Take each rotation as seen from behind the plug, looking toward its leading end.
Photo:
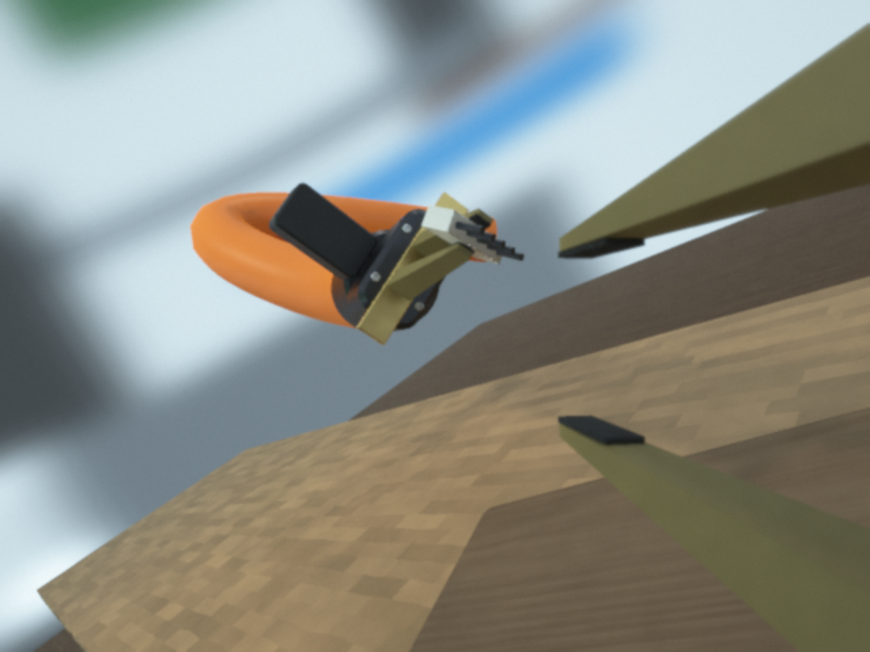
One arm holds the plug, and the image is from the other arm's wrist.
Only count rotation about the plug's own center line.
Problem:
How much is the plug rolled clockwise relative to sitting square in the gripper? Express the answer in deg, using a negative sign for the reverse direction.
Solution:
16

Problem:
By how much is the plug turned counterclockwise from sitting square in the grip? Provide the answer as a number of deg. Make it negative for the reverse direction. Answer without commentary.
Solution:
-16
